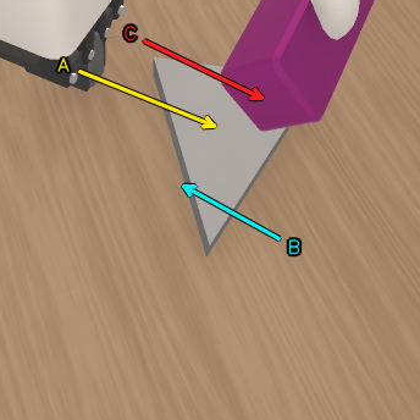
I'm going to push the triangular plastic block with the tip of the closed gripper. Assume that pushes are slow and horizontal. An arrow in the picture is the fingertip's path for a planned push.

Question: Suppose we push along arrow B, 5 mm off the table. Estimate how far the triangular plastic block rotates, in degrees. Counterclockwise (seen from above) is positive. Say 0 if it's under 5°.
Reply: -37
